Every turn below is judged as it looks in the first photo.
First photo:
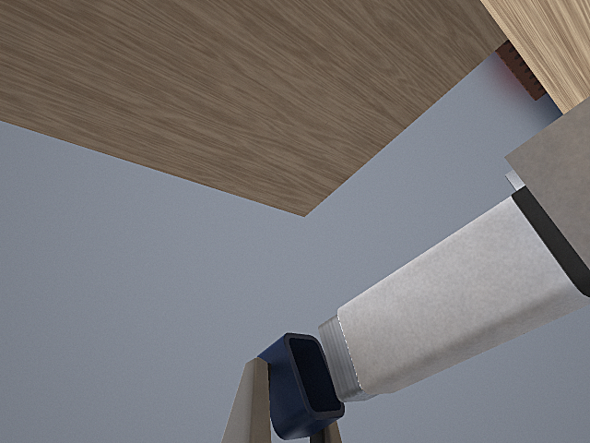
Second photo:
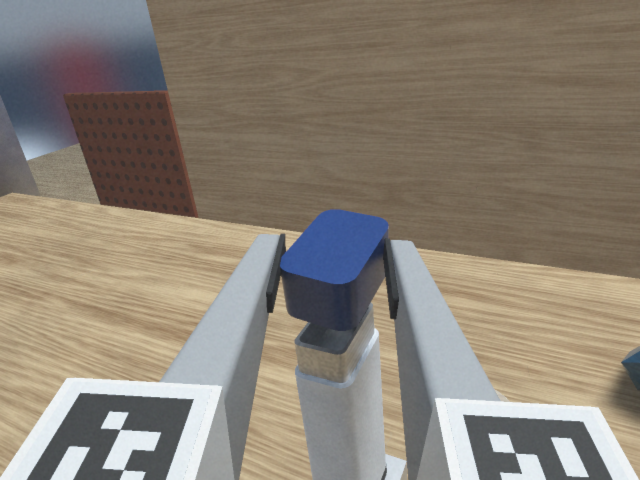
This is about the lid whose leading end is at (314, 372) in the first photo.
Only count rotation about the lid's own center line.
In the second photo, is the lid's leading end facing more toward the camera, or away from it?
away
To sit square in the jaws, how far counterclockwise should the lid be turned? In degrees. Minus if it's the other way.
-23
